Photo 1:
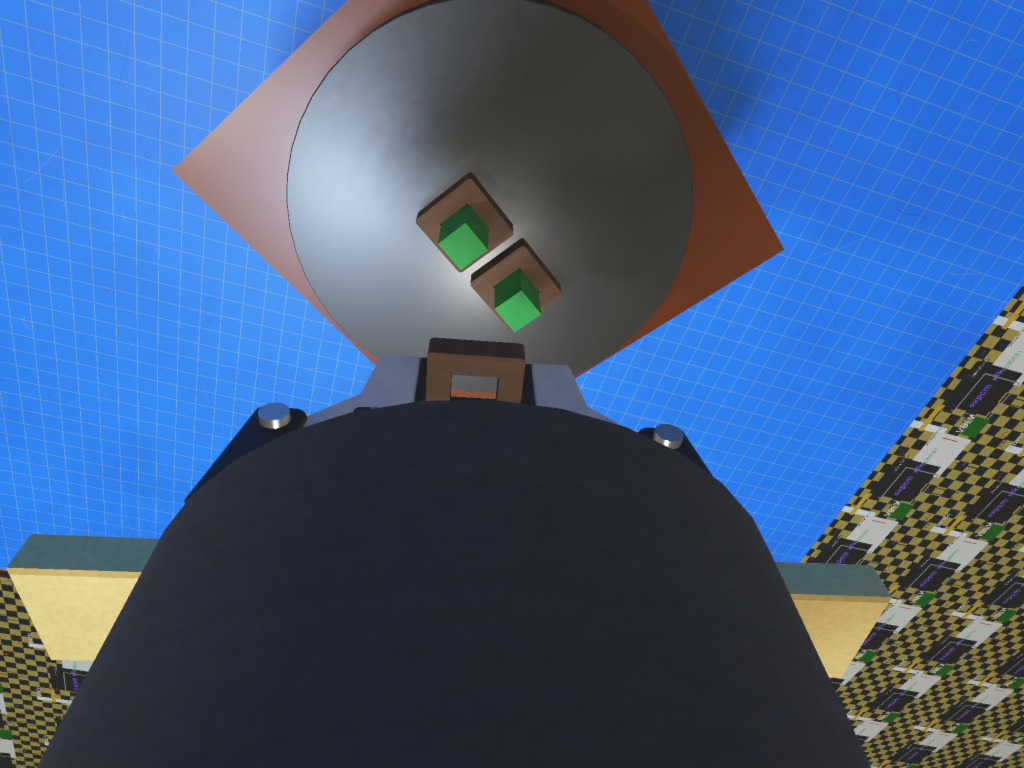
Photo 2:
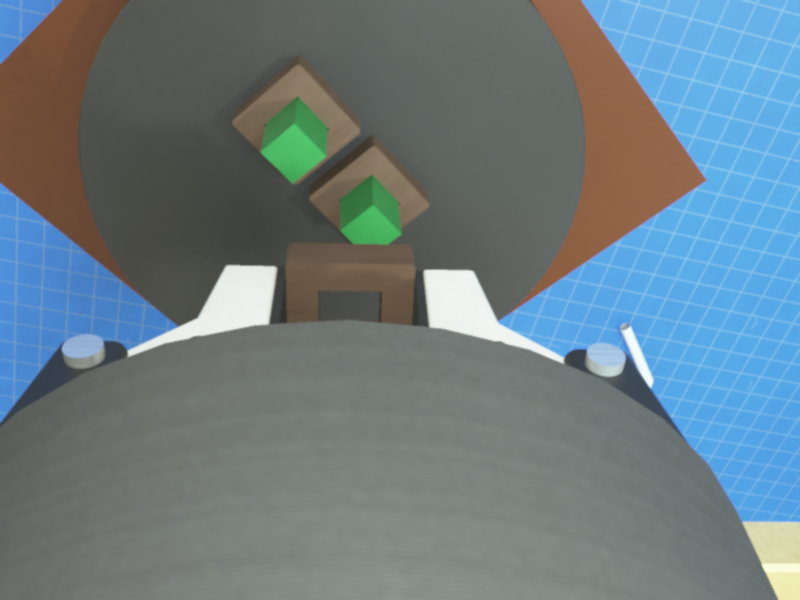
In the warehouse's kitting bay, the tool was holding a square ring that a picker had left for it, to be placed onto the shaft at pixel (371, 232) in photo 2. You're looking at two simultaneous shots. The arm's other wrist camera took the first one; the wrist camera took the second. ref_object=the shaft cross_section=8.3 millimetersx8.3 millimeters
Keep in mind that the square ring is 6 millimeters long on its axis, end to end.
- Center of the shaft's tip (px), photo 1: (463, 247)
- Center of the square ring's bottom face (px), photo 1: (474, 379)
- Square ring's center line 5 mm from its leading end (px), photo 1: (473, 393)
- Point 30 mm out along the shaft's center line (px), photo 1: (457, 306)
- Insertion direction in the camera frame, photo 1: [-0.02, -0.56, 0.83]
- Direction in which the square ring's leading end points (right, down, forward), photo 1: [-0.02, -0.56, 0.83]
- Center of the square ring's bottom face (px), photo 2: (349, 295)
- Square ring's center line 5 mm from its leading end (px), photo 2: (349, 314)
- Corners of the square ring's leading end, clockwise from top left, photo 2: (287, 241), (413, 243), (406, 343), (290, 342)
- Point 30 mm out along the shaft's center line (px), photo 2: (375, 322)
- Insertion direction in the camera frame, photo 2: [-0.05, -0.56, 0.83]
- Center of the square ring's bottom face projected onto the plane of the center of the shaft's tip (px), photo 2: (349, 179)
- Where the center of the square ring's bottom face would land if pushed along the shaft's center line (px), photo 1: (478, 291)

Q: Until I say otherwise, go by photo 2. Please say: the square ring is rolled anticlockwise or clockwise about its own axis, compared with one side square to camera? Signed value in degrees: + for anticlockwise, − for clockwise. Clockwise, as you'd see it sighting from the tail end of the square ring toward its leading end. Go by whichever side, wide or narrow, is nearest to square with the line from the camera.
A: -1

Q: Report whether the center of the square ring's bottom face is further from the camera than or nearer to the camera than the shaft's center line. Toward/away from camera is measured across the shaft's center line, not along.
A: Nearer

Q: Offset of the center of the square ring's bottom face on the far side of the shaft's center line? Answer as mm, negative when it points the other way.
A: -11

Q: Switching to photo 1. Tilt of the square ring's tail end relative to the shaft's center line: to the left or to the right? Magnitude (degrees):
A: 0 deg

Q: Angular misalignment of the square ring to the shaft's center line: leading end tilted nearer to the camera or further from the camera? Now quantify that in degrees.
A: 0 deg
